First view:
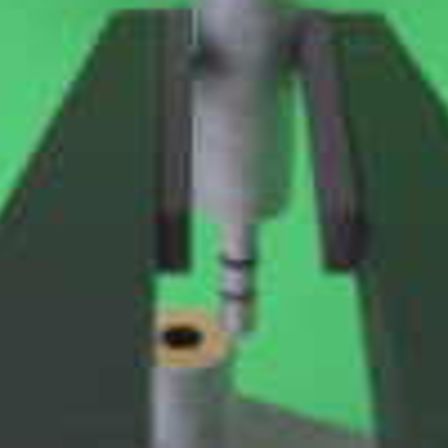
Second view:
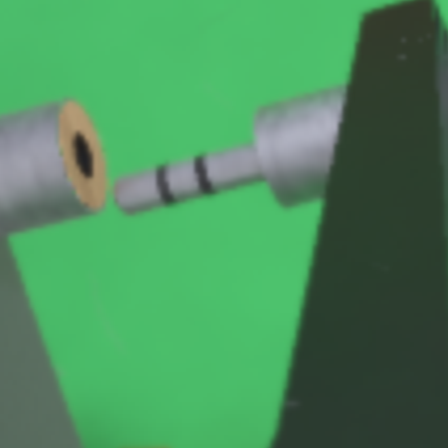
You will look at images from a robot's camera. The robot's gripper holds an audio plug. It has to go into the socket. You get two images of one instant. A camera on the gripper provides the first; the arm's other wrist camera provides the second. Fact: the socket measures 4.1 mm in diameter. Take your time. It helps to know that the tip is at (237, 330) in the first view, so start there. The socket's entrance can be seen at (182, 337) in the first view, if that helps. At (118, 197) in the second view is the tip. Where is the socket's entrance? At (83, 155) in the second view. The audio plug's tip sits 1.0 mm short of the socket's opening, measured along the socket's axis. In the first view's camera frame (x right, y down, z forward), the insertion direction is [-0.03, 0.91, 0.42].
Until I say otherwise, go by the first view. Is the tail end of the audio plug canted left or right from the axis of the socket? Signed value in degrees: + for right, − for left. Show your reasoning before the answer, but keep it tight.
Tip at (237, 330)
30 mm back along its center line: (247, 29)
If it were straight, that would be at (247, 29)
The difference has a component of 0.0 px left
At about 12.12 px/mm, that's 0.0 / 12.12 = 0.0 mm
Its tail end leans asin(0.0 / 30) = 0° that way
Answer: 0
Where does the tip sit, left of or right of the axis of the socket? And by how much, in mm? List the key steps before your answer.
Tip at (237, 330), socket at (182, 337)
Gap along the axis ≈ 1.0 mm
Pushed straight in, it lands at (236, 340)
Its miss has a component of 54.8 px right
Scale that way ≈ 10.96 px/mm
Offset = 54.8 / 10.96 = 5.0 mm
Answer: 5.0 mm right
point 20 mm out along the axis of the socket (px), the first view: (184, 145)
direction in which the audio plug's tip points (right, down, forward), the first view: [-0.03, 0.91, 0.42]
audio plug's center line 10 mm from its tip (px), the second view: (228, 169)
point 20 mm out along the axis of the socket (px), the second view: (309, 95)
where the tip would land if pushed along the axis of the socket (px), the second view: (107, 200)
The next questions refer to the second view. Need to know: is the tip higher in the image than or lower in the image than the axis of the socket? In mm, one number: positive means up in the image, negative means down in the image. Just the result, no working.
-4.1
